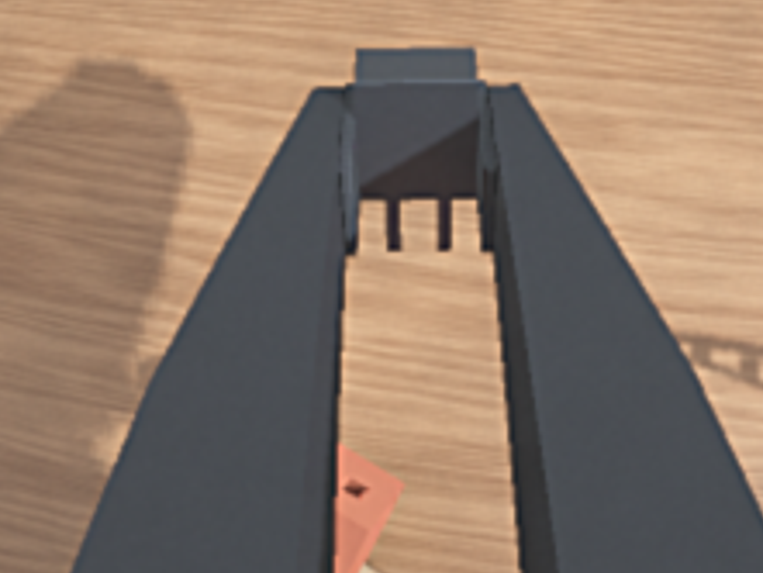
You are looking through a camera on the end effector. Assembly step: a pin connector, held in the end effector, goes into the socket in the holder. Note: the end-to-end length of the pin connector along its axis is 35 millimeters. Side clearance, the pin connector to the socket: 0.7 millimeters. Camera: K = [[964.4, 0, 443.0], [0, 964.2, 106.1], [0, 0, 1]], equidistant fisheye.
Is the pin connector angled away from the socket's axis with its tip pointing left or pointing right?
Right
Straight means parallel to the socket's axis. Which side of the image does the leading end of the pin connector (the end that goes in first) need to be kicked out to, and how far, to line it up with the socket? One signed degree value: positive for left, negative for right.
16.8°
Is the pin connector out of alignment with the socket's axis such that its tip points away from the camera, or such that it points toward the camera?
Away
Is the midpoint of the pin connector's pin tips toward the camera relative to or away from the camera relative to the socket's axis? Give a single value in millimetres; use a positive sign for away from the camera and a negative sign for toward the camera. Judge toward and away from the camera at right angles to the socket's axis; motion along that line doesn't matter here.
1.4
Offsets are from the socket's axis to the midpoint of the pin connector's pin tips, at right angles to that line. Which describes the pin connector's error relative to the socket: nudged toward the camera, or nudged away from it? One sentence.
It's nudged away from the camera.
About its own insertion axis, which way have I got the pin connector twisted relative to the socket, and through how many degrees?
Counterclockwise, through 28.8 degrees.
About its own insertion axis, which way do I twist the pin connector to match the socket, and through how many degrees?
Clockwise, through 28.8 degrees.
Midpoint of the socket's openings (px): (337, 475)
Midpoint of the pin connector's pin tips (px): (419, 246)
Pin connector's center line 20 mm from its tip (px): (417, 147)
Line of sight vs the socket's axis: 41.2 degrees
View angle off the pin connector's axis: 46.6 degrees
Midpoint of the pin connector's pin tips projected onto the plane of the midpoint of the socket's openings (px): (327, 465)
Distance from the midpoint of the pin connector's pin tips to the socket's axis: 2.9 mm
